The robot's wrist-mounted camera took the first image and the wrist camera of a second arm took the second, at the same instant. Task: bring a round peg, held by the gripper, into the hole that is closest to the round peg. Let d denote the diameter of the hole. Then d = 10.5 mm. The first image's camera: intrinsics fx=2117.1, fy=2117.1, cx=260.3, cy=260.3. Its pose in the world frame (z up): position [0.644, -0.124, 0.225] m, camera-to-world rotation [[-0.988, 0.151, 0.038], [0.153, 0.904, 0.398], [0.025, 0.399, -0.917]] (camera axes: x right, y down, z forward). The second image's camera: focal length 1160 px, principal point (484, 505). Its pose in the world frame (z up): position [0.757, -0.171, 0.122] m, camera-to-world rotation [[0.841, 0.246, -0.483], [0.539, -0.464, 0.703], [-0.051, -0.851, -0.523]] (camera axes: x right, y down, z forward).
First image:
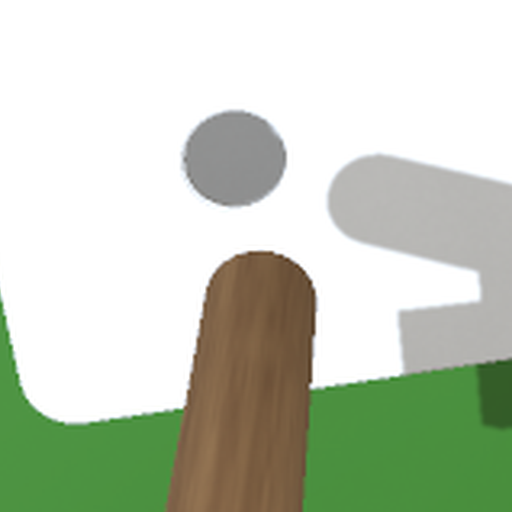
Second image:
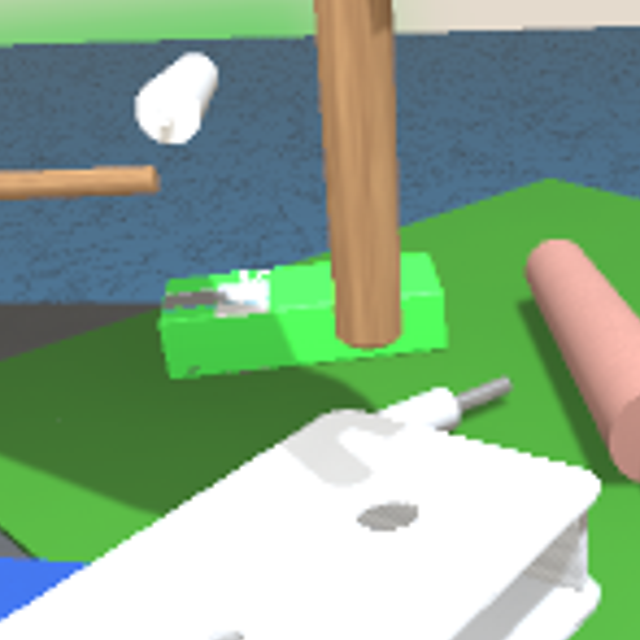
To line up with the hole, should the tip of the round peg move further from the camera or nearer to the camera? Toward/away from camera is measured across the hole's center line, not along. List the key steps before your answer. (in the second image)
The second image: tip at (369, 337), hole at (387, 512)
The first image: tip at (261, 297), hole at (235, 161)
Let g be the gap along the axis, d the offset away from the second image's camera, and s the offset to the right in the second image
s ≈ 0.2 mm
In the second image it looks 26.4 mm out along the axis: 0.85 g + 0.52 d = 26.4
In the first image it looks 1.8 mm across the axis (right is positive): 0.73 d - 0.68 s = 1.8
Solving: g = 29.4 mm, d = 2.7 mm
Answer: Nearer
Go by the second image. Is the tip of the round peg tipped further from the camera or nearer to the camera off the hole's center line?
Further
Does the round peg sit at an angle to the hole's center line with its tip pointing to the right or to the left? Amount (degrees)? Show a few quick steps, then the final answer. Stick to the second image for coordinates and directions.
Tip at (369, 337)
30 mm back along its center line: (359, 137)
If it were straight, that would be at (346, 134)
The difference has a component of 12.8 px to the right
At about 7.36 px/mm, that's 12.8 / 7.36 = 1.7 mm
Its tail end leans asin(1.7 / 30) = 3° that way, so its tip points to the left
Answer: Left, 3 deg
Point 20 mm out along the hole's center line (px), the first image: (238, 237)
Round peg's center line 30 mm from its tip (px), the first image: (240, 462)
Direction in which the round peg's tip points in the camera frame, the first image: [0.05, -0.41, 0.91]
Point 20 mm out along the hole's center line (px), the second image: (375, 401)
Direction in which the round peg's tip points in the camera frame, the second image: [-0.01, 0.83, 0.56]
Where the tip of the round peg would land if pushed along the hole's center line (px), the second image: (387, 503)
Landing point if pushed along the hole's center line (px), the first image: (253, 177)
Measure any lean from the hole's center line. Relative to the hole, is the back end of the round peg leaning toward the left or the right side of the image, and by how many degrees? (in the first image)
Toward the left side, 5 degrees
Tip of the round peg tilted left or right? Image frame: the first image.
Right
